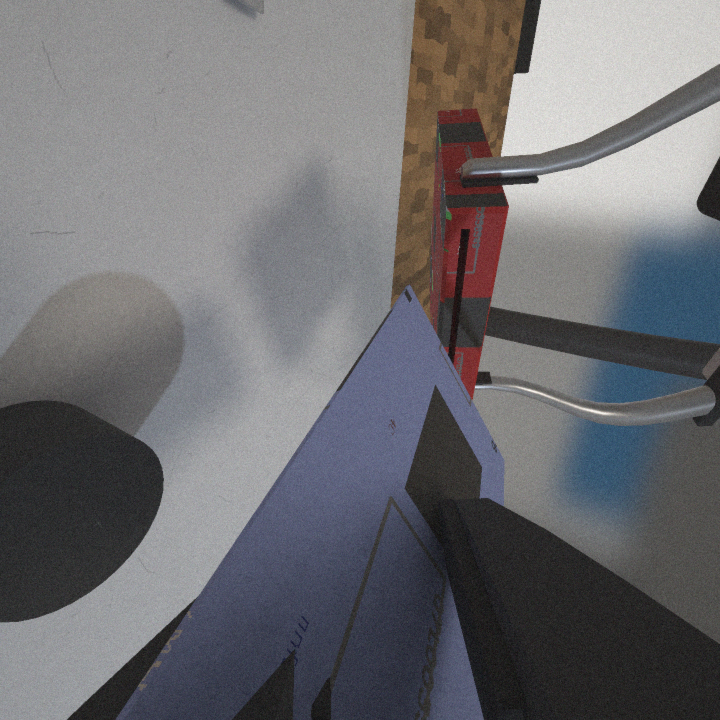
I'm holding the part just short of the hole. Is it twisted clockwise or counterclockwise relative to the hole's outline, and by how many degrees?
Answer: Counterclockwise, 31 degrees.

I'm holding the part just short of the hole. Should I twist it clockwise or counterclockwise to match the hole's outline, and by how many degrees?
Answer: Clockwise, 31 degrees.

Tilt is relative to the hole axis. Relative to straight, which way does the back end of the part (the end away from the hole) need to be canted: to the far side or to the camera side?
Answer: Far side

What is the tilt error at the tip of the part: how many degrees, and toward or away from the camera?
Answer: 19° away from the camera

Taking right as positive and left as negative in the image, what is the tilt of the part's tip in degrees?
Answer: 8°

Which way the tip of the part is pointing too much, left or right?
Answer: It points too much to the right.

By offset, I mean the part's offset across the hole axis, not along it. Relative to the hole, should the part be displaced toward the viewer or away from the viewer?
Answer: Toward the viewer

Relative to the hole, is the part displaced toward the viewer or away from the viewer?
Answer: Away from the viewer

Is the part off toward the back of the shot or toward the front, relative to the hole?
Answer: Toward the back

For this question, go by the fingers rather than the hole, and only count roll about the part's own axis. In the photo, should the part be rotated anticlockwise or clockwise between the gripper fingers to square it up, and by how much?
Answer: It should be rotated 26° clockwise between the fingers.

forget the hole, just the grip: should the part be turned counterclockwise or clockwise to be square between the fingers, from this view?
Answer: clockwise
